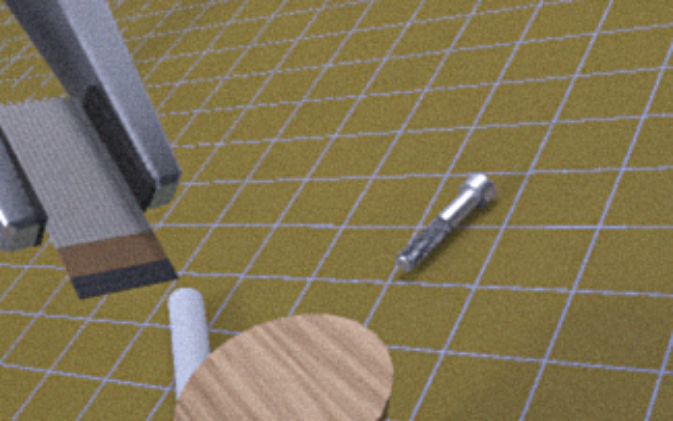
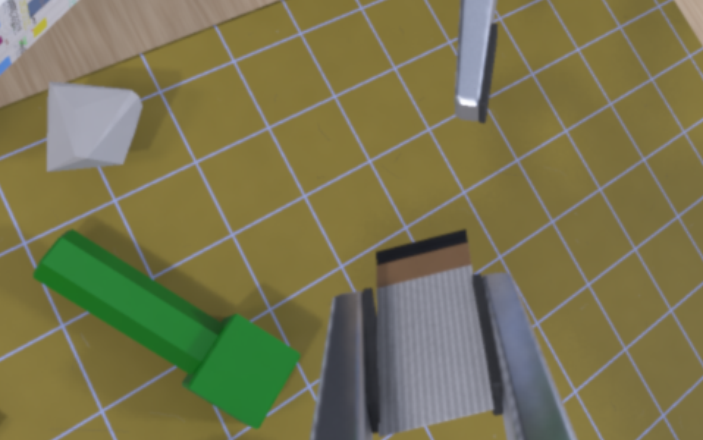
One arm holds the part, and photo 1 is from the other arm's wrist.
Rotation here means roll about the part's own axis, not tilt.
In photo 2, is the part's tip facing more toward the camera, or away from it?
away

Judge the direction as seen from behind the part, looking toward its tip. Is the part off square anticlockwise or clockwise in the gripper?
anticlockwise
